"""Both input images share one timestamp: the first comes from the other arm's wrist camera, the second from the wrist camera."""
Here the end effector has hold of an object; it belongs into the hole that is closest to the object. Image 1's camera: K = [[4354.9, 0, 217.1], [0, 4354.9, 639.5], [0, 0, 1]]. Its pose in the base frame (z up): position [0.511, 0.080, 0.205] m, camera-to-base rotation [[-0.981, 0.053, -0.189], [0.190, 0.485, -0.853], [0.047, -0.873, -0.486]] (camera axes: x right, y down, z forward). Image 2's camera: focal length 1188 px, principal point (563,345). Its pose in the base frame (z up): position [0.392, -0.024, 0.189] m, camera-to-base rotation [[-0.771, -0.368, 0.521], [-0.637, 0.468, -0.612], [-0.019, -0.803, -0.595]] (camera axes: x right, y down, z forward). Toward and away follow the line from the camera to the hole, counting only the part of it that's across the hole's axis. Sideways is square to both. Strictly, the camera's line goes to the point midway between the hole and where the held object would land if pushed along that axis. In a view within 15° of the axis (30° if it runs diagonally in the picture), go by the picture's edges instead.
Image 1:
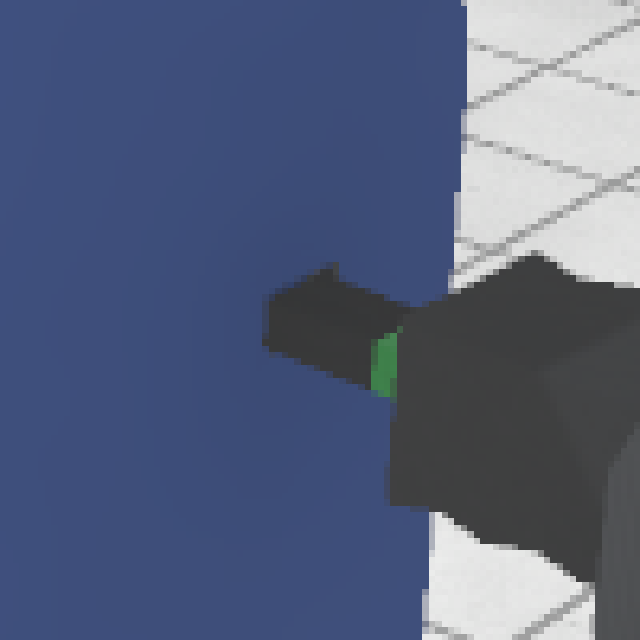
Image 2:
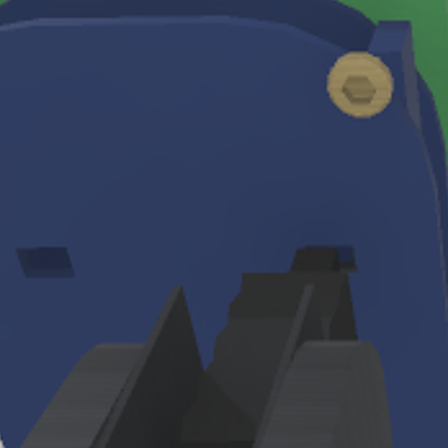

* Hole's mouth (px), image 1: (304,308)
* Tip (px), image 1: (291,309)
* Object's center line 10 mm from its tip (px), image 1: (481,383)
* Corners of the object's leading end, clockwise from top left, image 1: (264,299), (321,272), (318,320), (261,347)
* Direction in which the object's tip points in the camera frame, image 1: [-0.77, -0.34, 0.54]
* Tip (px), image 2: (319,257)
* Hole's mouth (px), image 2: (330,259)
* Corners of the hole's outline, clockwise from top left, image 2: (306,247), (351,247), (354,270), (310,271)
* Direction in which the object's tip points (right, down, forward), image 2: [0.01, -0.60, 0.80]
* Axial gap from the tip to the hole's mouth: 0 mm
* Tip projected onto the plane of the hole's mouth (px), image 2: (319,256)
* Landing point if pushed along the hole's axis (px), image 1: (289,308)
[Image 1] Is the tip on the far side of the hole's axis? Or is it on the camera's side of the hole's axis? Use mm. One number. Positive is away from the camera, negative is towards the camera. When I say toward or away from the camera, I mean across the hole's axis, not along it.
-1
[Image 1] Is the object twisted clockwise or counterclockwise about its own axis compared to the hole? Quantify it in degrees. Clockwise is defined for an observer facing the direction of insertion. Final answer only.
0.0°
